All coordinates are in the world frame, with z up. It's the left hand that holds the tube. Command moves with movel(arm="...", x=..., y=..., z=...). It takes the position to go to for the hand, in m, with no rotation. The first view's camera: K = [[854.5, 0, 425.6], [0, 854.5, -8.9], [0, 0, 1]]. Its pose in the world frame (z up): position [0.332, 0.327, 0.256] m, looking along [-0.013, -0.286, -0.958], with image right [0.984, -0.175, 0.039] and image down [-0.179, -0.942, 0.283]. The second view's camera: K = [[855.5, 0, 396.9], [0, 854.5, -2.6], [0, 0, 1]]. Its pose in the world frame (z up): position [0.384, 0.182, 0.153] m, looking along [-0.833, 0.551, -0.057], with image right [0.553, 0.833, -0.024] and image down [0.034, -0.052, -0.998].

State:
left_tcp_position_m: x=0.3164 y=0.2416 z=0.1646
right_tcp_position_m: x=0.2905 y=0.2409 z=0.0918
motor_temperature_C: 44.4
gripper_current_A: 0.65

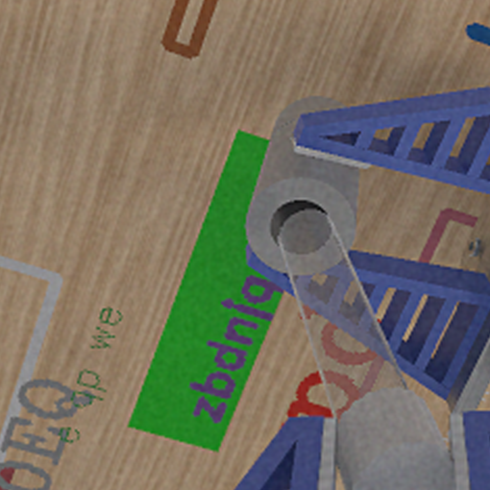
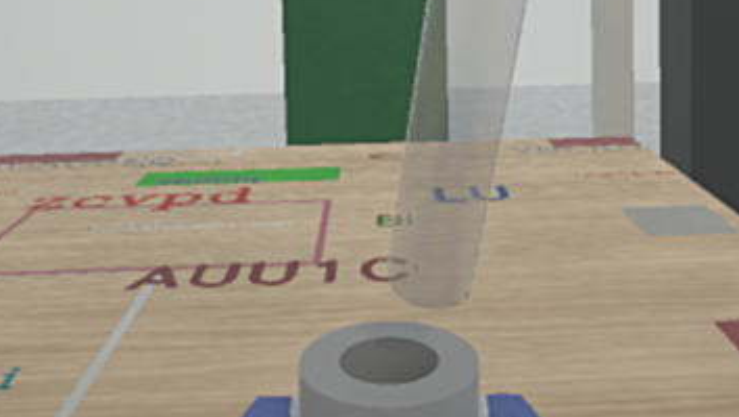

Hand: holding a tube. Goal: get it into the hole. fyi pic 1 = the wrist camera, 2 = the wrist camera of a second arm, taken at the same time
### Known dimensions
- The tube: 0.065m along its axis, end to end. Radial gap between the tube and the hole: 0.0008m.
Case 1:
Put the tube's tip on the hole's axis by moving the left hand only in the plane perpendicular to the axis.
movel(arm="left", x=0.3136, y=0.2376, z=0.1647)
